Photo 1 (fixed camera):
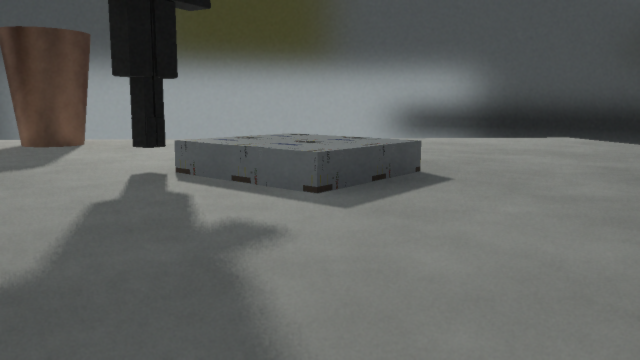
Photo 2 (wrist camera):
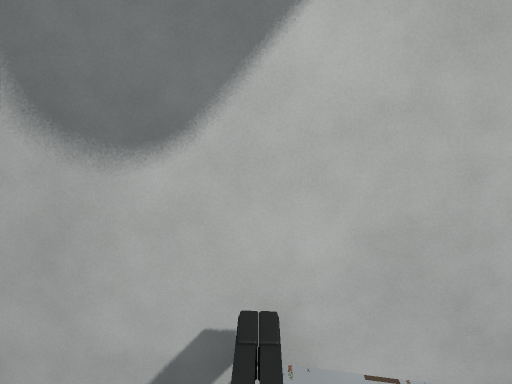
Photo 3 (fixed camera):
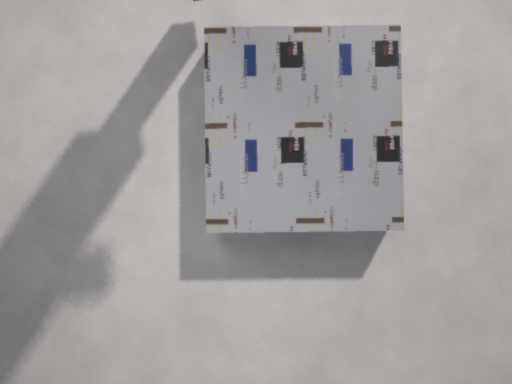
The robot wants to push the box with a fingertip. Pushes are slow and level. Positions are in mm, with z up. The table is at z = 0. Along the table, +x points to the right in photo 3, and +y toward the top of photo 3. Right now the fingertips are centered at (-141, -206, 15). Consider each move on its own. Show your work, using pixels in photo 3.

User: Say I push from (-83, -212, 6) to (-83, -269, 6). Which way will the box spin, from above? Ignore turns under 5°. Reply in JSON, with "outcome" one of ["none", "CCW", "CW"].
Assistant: Center of mass: (301, 131)
Path: (301, 5) to (302, 100)
Looking along the push, its line passes 2 mm left of the center of mass.
That leaves almost no lever to turn it.
Answer: {"outcome": "none"}

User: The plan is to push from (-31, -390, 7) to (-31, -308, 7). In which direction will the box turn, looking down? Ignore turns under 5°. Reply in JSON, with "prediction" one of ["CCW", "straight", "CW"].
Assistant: Center of mass: (301, 131)
Path: (391, 304) to (389, 166)
Looking along the push, its line passes 52 mm right of the center of mass.
Pushing on the right turns it counterclockwise.
Answer: {"prediction": "CCW"}

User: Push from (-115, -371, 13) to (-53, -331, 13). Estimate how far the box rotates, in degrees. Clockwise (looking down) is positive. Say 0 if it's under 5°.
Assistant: Center of mass: (301, 131)
Path: (248, 274) to (357, 205)
Looking along the push, its line passes 53 mm right of the center of mass.
Pushing on the right turns it counterclockwise.
Answer: -20

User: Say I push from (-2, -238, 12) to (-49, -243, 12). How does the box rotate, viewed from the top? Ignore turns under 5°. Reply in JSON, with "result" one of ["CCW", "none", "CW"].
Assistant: Center of mass: (301, 131)
Path: (443, 43) to (362, 52)
Looking along the push, its line passes 41 mm right of the center of mass.
Pushing on the right turns it counterclockwise.
Answer: {"result": "CCW"}
